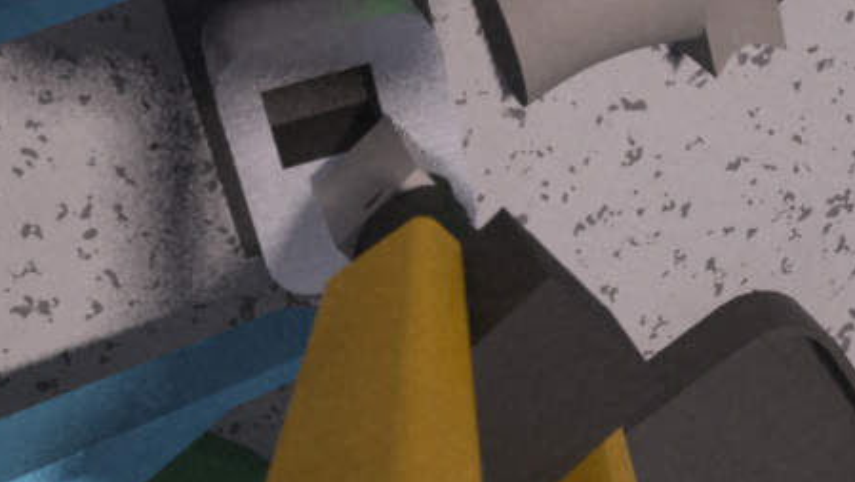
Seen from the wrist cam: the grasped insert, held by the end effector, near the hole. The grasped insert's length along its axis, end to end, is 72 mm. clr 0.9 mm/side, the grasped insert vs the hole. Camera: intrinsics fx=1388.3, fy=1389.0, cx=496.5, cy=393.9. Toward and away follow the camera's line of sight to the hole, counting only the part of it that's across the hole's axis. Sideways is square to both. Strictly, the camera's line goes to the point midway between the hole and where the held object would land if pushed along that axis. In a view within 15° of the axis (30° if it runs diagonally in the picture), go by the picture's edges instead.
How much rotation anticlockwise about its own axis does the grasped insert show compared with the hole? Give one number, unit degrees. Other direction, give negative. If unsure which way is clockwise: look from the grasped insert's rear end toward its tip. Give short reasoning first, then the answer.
Across its tip, its midline runs from (340, 207) to (410, 138)
Matched to the hole, that would run from (327, 186) to (422, 159)
So it's rolled about 31° anticlockwise
Answer: 31
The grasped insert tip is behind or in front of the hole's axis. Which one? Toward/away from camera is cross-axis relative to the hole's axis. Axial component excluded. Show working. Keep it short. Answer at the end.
Tip at (375, 173), hole at (325, 116)
Gap along the axis ≈ 11.3 mm
Pushed straight in, it lands at (361, 145)
Its miss has a component of 41.3 px away from the viewer
Scale that way ≈ 6.27 px/mm
Offset = 41.3 / 6.27 = 6.6 mm
Answer: behind
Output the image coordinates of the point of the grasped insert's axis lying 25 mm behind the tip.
(409, 244)
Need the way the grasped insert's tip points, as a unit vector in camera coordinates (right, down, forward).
[-0.25, -0.50, 0.83]
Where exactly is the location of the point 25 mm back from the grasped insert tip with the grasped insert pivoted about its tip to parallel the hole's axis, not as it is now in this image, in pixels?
(409, 244)
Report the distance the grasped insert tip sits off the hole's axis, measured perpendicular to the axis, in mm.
7.3
